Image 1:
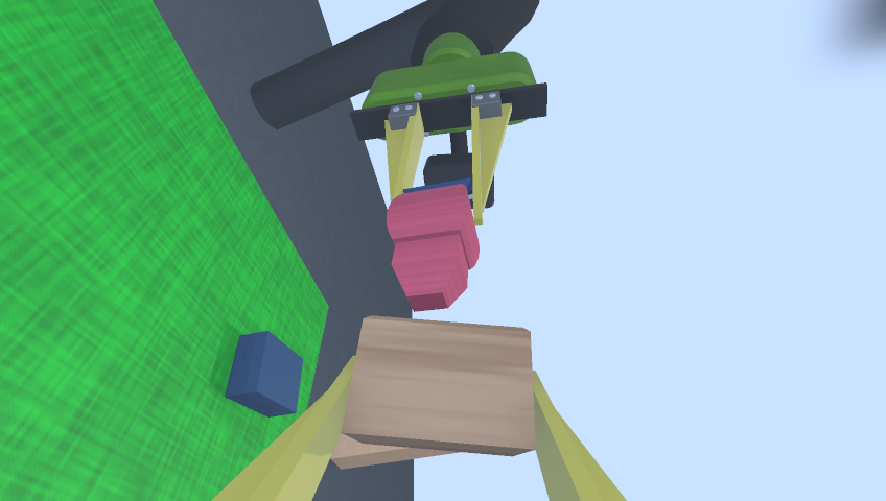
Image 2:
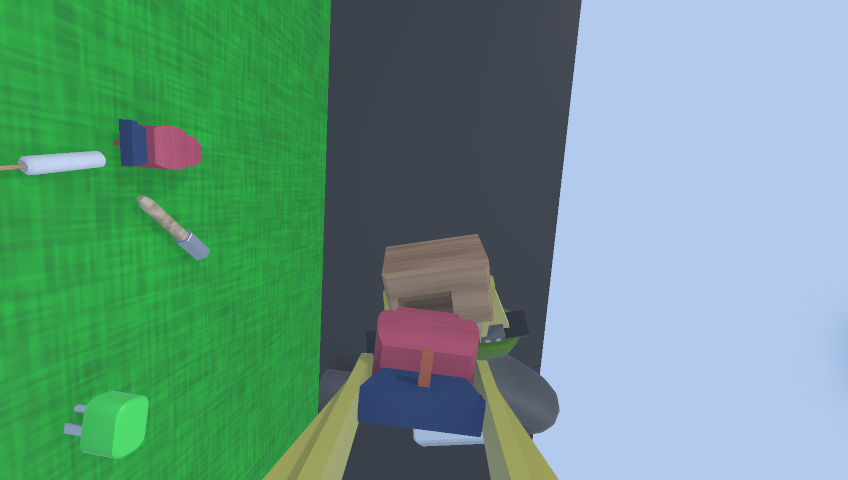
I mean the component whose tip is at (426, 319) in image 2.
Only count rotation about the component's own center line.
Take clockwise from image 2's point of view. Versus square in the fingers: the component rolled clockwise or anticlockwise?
Clockwise
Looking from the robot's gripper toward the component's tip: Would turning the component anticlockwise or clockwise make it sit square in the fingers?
Anticlockwise
